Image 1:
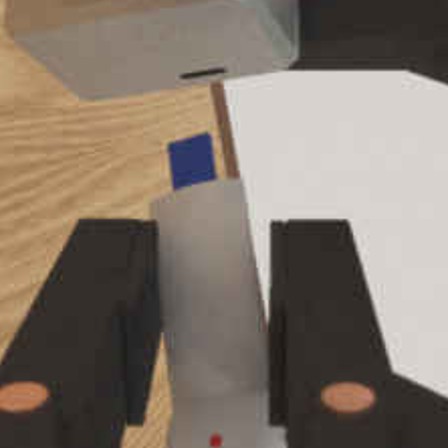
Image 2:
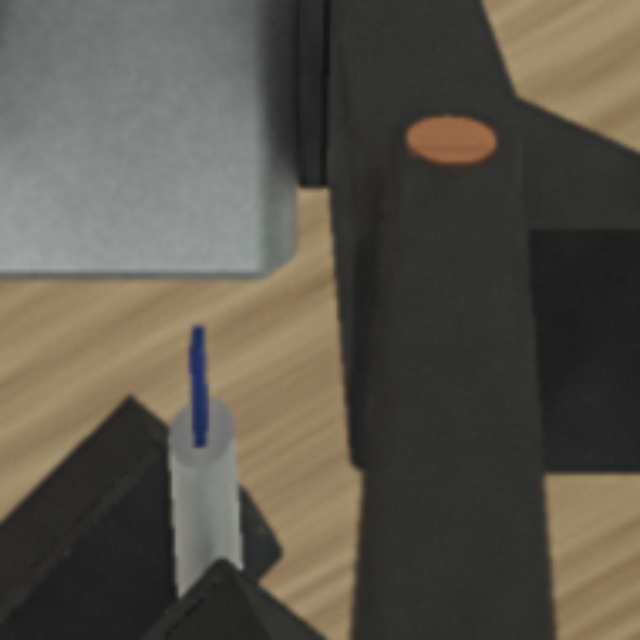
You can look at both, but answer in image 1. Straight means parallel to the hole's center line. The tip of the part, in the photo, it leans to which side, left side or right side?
left
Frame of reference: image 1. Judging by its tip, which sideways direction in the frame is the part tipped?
Left
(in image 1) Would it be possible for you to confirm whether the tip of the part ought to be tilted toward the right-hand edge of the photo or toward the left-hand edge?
It ought to be tilted toward the right-hand edge.
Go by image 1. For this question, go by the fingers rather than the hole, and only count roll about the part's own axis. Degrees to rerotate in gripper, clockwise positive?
+20.8°
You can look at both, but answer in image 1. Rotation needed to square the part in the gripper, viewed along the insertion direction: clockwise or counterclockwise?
Clockwise
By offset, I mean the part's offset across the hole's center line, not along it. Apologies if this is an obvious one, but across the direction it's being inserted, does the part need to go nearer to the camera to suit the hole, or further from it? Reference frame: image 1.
further
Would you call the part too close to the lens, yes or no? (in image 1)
Yes
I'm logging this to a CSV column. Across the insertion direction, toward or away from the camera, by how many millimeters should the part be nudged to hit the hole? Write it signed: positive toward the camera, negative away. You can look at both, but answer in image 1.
-2.4
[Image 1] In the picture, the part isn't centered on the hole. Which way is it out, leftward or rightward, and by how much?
Leftward, 1.7 mm
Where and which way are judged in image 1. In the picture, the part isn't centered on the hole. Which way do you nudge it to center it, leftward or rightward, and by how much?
Rightward, 1.7 mm
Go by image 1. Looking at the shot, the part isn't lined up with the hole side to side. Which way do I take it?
Right
